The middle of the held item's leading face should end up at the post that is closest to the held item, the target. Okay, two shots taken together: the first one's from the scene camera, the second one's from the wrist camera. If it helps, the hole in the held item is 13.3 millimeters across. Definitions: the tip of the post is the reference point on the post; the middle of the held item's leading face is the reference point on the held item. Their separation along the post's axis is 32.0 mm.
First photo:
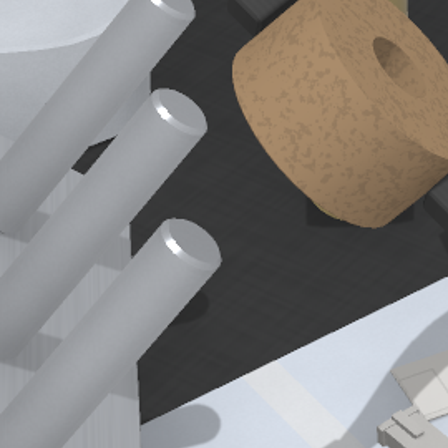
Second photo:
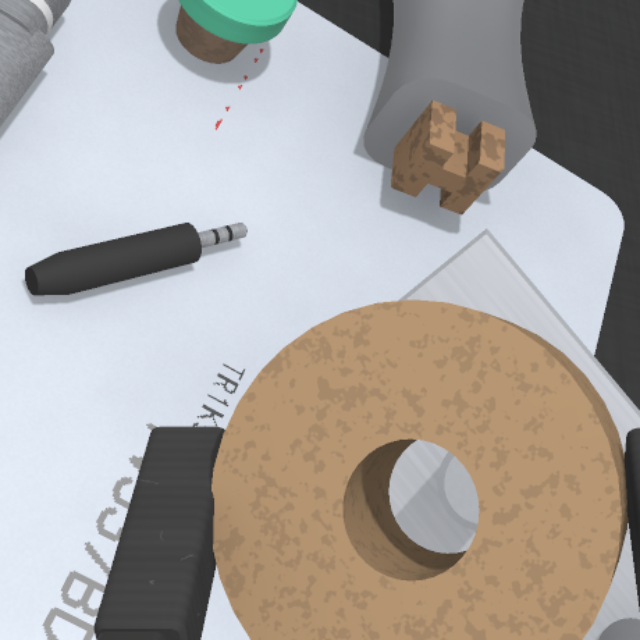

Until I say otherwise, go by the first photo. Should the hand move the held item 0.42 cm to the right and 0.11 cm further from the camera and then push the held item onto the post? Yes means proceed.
No. That move goes the wrong way. Swing the held item's rear end 9° to the left, pivoting on its leading end. Move the held item 0.42 cm to the left and 0.11 cm further from the camera. Then guide it straight on.
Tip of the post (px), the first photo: (194,240)
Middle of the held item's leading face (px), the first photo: (315,135)
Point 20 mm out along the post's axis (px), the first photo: (259,165)
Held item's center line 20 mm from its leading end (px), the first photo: (397,69)
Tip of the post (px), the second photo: (484,483)
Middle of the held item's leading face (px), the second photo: (447,492)
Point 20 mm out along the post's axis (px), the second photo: (485,488)
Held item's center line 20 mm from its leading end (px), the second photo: (411,508)
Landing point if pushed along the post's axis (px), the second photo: (452,482)
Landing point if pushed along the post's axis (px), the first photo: (210,257)
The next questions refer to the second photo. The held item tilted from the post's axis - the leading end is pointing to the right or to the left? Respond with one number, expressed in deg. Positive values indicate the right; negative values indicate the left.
9
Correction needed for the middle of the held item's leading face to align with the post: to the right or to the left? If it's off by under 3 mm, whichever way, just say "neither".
Right
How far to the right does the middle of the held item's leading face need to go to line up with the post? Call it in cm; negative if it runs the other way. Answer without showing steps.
0.43
